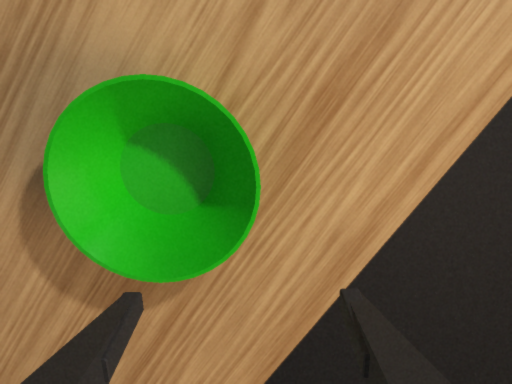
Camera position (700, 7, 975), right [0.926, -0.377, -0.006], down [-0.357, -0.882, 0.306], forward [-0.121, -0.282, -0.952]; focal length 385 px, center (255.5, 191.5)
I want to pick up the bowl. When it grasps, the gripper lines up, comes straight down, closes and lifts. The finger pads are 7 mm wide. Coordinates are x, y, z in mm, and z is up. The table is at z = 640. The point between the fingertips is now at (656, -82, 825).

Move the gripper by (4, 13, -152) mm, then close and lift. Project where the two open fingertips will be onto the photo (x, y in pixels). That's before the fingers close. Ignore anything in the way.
(192, 179) and (300, 176)

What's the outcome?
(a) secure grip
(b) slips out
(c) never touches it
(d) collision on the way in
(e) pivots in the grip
e

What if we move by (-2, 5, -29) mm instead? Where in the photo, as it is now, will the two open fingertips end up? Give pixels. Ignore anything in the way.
(150, 262) and (321, 259)

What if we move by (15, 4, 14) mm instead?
(160, 300) and (376, 297)
